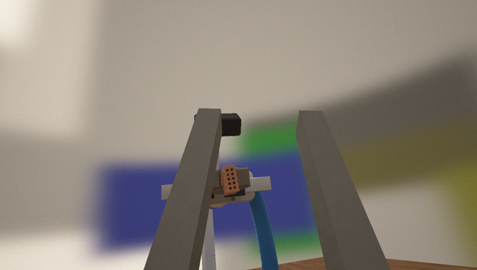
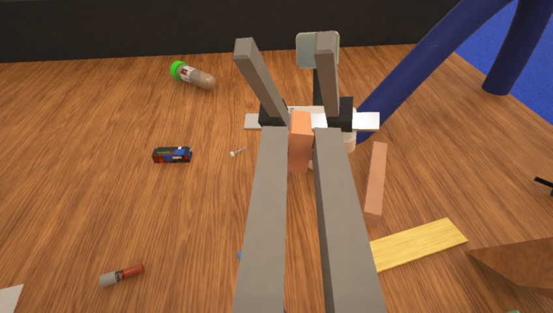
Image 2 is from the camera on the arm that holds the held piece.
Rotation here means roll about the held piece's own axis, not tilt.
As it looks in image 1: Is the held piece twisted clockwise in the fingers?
No
